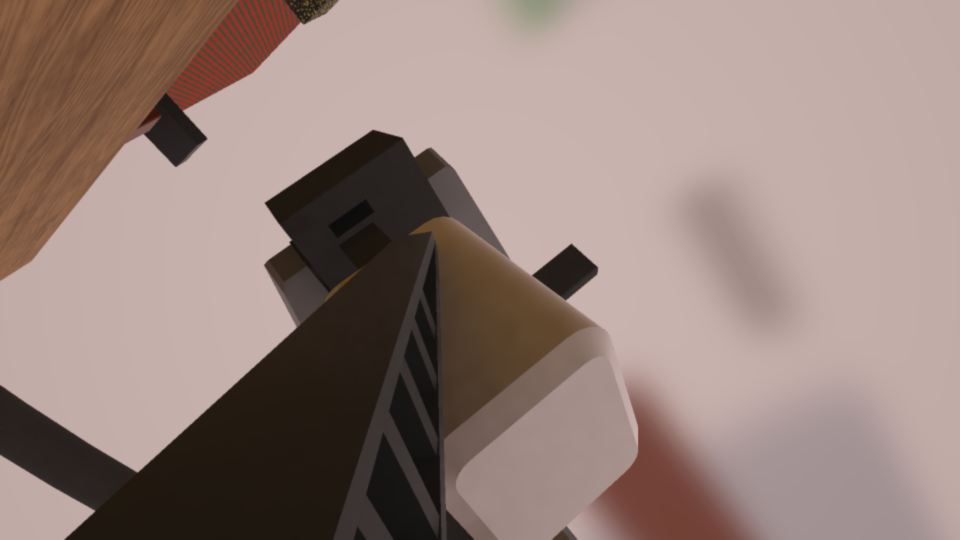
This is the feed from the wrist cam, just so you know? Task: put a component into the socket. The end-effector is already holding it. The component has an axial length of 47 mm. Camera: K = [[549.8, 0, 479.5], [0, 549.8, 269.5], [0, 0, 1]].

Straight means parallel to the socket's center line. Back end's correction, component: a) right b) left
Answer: b

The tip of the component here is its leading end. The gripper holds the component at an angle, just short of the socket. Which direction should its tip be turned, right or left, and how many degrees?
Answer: Right, 4.6 degrees

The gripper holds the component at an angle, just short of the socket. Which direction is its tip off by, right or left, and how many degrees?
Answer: Left, 4.6 degrees

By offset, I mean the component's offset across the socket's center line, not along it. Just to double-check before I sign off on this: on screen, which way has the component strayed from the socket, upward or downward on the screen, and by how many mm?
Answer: Downward, 1.4 mm

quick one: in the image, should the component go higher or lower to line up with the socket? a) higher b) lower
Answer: a

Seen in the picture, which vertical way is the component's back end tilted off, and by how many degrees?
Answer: Down, 9.4°

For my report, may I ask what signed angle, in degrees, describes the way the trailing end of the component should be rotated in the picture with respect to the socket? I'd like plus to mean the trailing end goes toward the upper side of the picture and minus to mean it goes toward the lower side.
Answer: +9.4°

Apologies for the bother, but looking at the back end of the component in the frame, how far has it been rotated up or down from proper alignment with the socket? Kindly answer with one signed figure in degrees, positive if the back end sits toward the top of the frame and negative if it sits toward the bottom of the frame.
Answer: -9.4°

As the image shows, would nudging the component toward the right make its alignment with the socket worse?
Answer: No

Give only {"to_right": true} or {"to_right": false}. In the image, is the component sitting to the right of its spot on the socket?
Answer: {"to_right": false}

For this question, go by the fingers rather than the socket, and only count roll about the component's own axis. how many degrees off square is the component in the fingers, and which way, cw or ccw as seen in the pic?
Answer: 9.9° ccw

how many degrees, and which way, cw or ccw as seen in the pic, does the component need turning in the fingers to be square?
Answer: 9.9° cw

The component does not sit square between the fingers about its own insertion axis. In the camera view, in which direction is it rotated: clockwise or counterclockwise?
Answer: Counterclockwise
